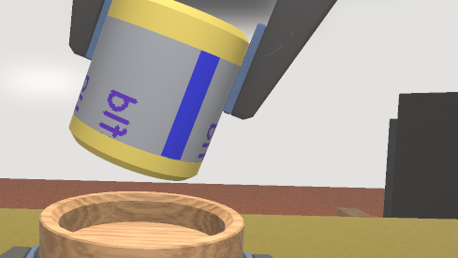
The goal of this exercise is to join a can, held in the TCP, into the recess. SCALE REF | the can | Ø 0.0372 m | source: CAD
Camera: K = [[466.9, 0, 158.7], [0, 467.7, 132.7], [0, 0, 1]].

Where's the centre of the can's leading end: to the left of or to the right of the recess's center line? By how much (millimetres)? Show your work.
Leading end at [131, 154], recess at [142, 213]
Gap along the axis ≈ 15.4 mm
Pushed straight in, it lands at [130, 209]
Its miss has a component of 12.8 px left
Scale that way ≈ 3.65 px/mm
Offset = 12.8 / 3.65 = 3.5 mm
Final answer: 3.5 mm left
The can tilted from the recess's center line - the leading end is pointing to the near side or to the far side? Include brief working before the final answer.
If it were straight, the can would be seen about 82° from end-on
It's seen about 77° from end-on
Its tail end leans 82 - 77 = 5° to the near side, so its leading end points to the far side
Final answer: far side
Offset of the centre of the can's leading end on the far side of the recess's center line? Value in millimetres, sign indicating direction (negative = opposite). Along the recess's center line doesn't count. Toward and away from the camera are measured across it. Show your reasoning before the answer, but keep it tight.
Leading end at [131, 154], recess at [142, 213]
Gap along the axis ≈ 15.4 mm
Pushed straight in, it lands at [130, 209]
Its miss has a component of 3.0 px to the far side
Scale that way ≈ 0.96 px/mm
Offset = 3.0 / 0.96 = 3.1 mm
Final answer: 3.1
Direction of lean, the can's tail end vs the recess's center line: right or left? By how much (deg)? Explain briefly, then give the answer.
Leading end at [131, 154]
30 mm back along its center line: [170, 50]
If it were straight, that would be at [135, 43]
The difference has a component of 35.5 px right
At about 3.75 px/mm, that's 35.5 / 3.75 = 9.5 mm
Its tail end leans asin(9.5 / 30) = 18° that way, so its leading end points left
Final answer: 18° right
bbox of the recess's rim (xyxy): [59, 194, 225, 239]
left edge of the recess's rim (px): [59, 211]
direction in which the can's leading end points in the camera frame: [-0.35, 0.92, 0.16]
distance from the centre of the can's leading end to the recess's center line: 4.7 mm
